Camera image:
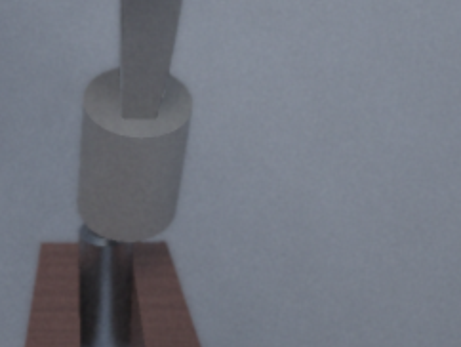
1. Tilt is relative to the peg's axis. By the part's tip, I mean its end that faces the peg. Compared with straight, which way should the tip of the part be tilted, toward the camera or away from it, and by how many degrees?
Toward the camera, 17°
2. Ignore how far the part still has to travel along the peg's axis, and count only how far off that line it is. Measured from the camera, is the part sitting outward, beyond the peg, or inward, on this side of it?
Inward
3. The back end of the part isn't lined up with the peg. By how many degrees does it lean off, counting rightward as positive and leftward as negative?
+3°
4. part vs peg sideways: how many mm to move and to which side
2.4 mm, left
